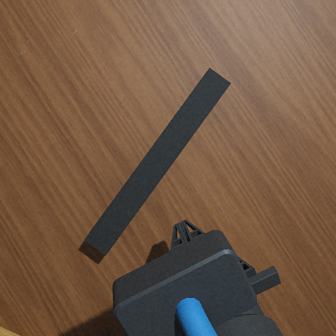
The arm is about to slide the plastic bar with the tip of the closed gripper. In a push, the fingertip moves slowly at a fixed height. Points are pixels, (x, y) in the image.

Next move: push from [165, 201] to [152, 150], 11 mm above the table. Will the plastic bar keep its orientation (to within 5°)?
No
